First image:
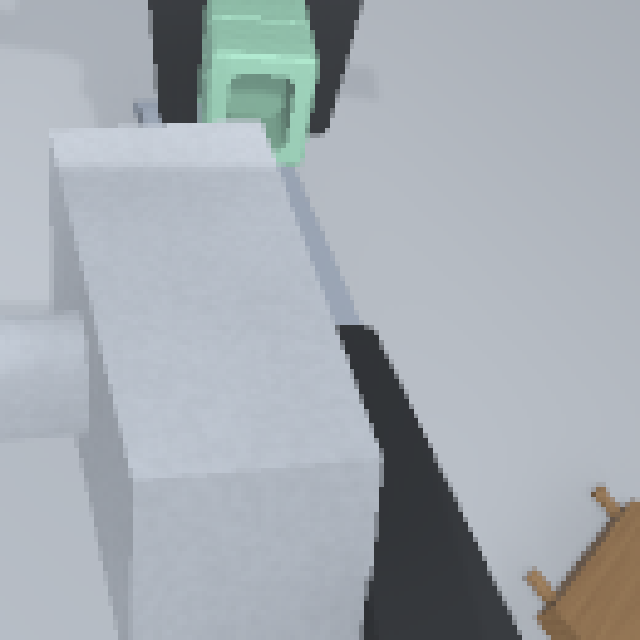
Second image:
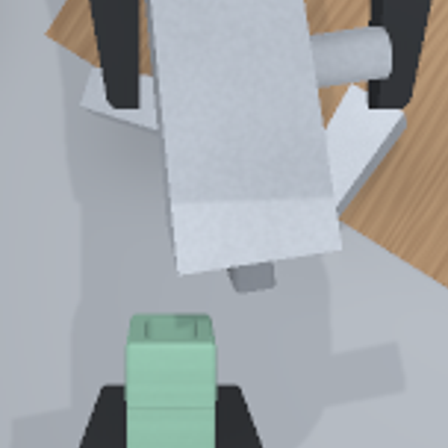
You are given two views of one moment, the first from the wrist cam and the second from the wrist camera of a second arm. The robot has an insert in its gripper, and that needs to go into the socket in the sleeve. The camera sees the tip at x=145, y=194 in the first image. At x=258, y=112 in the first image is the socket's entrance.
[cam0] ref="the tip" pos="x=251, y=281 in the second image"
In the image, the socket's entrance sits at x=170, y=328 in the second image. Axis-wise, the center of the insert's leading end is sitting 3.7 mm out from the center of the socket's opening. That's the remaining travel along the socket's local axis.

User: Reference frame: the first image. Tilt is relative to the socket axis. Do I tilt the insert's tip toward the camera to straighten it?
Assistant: Yes.
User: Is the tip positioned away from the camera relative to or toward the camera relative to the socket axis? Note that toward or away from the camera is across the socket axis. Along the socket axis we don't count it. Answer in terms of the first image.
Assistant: away
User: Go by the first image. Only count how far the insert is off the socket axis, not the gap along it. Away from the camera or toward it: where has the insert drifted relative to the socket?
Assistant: Away from it
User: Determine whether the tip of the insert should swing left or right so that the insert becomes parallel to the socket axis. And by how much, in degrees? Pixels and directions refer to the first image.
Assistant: right, 9°
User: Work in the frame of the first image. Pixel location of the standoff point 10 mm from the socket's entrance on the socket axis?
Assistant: x=266, y=175
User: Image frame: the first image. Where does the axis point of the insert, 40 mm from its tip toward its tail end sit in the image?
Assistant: x=233, y=507
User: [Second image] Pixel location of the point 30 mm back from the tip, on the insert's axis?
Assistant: x=220, y=33
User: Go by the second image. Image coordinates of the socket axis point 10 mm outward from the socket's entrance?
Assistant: x=170, y=241
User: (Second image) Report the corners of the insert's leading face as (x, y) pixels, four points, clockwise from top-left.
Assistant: x=227, y=274, x=266, y=268, x=277, y=288, x=235, y=294
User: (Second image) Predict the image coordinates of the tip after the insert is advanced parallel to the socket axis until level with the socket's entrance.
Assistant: x=251, y=310
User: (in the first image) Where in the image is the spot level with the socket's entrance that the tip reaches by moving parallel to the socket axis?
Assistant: x=145, y=171
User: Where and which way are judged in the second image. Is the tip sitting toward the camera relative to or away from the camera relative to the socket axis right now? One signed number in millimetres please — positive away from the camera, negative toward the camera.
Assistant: 8
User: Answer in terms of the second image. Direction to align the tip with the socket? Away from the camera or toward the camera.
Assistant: toward
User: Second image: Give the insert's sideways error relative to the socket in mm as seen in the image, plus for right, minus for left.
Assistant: +9 mm
